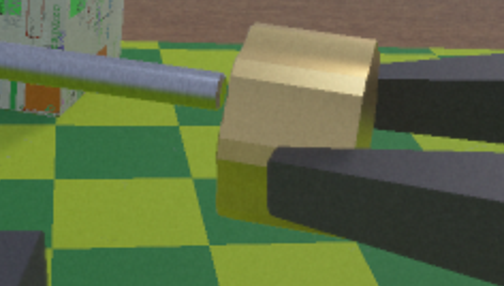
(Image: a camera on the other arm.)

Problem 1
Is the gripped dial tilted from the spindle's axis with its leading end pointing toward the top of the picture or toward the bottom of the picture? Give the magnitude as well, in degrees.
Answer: up, 1°
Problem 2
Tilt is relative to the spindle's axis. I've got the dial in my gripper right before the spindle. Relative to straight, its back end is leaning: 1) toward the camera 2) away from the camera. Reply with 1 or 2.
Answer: 1
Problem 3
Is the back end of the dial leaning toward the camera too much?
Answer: Yes
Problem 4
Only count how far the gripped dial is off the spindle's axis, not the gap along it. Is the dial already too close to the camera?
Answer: Yes
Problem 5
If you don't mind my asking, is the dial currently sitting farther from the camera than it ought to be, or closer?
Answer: closer
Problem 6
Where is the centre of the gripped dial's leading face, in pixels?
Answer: [241, 119]
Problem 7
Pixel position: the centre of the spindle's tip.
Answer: [223, 92]
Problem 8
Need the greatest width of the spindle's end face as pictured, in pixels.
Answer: 31 px
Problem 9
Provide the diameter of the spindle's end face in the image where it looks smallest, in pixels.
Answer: 5 px
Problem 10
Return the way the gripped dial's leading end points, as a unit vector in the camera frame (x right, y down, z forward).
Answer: [-0.98, -0.12, 0.15]
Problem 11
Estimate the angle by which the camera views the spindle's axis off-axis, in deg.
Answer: 80°
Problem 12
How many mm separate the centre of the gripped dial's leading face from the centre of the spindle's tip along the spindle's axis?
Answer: 5.2 mm
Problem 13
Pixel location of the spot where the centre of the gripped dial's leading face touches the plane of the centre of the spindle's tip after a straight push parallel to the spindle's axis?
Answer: [212, 115]
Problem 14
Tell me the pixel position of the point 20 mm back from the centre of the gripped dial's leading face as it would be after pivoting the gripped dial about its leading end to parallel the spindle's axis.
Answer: [352, 136]
